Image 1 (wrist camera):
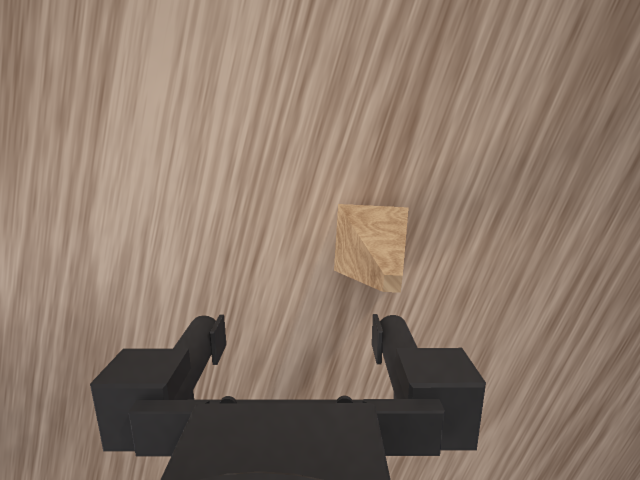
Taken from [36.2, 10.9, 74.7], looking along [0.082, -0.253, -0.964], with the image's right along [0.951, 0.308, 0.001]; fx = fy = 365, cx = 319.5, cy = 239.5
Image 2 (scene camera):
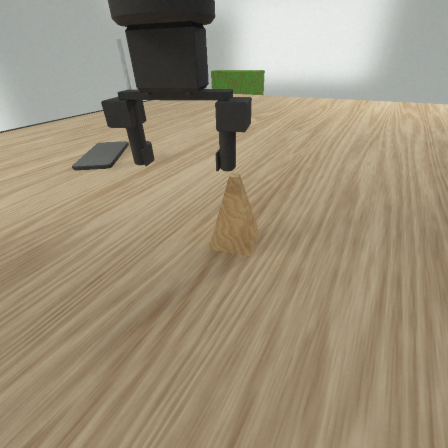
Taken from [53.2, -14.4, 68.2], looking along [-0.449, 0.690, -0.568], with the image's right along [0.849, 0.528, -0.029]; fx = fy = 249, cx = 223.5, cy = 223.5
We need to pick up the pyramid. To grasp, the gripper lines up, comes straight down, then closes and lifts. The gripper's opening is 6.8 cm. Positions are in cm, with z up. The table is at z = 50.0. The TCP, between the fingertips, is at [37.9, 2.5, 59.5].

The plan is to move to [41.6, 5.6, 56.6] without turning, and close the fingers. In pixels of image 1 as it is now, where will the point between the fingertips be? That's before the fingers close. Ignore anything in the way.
[387, 271]

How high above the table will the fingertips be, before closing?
6.6 cm

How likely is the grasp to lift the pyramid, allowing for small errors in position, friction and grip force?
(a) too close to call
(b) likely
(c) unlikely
b
